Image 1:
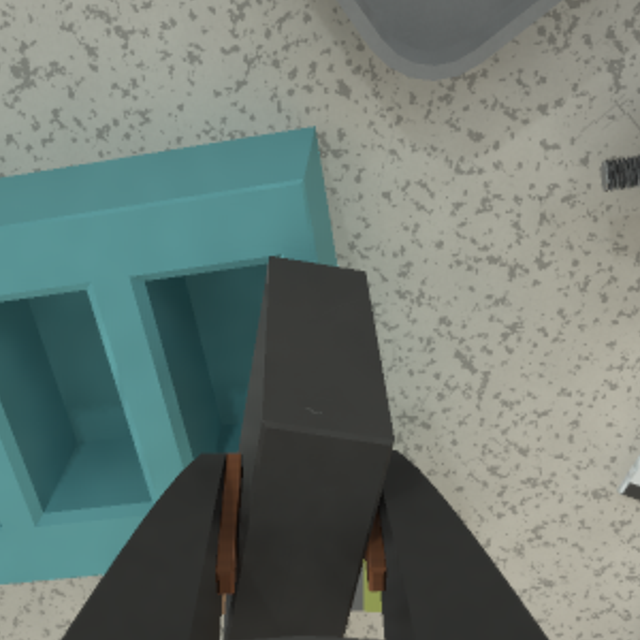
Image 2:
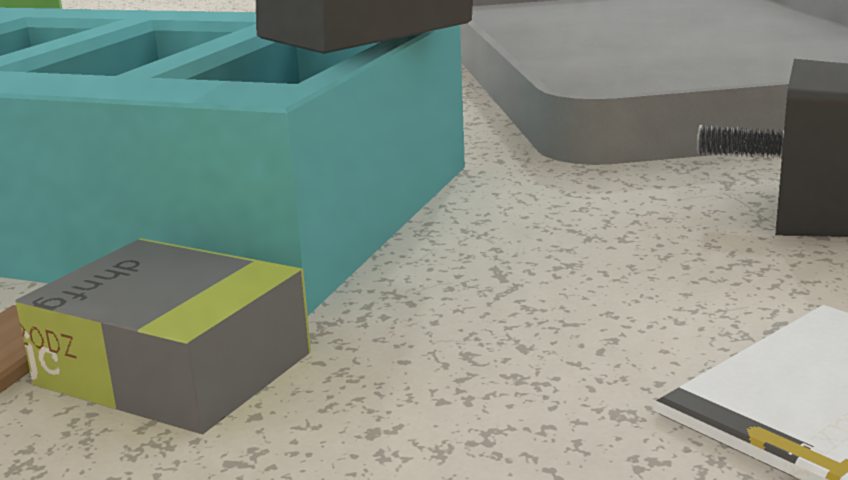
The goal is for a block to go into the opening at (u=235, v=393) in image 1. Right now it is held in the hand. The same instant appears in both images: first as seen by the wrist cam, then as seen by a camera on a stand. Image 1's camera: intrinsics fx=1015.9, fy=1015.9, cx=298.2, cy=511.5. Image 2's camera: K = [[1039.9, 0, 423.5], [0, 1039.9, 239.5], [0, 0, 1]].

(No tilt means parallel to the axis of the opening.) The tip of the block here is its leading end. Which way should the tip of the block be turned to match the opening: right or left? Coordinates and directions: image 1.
Right
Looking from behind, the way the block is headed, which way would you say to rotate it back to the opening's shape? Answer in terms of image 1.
Counterclockwise.
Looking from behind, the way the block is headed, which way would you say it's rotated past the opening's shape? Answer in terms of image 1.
Clockwise.
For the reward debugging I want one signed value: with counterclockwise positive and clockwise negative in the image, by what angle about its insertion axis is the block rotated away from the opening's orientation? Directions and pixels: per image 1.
-19.7°
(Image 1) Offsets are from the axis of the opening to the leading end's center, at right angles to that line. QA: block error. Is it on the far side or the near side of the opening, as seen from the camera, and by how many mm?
Near side, 10.0 mm
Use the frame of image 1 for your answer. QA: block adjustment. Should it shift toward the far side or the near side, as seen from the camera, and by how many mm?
Far side, 10.0 mm
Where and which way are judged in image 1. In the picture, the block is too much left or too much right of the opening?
Too much right
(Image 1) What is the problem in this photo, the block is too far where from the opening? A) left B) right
B
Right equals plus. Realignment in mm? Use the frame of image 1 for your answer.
-10.8 mm
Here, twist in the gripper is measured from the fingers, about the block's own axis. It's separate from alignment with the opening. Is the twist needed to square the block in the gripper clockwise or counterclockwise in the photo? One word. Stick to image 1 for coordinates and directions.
counterclockwise
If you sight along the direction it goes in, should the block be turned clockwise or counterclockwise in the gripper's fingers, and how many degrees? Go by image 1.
Counterclockwise, 10.6 degrees
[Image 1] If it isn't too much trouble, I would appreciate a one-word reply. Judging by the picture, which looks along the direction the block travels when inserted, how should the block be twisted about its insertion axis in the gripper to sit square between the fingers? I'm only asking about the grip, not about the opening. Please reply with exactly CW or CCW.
CCW
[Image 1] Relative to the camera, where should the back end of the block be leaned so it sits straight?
Away from the camera
